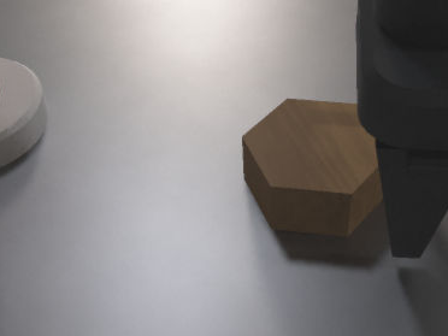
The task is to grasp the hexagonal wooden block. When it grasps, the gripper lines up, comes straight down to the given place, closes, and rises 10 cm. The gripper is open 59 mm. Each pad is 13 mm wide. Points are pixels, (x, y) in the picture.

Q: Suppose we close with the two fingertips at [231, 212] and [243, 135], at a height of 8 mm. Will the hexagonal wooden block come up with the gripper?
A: No
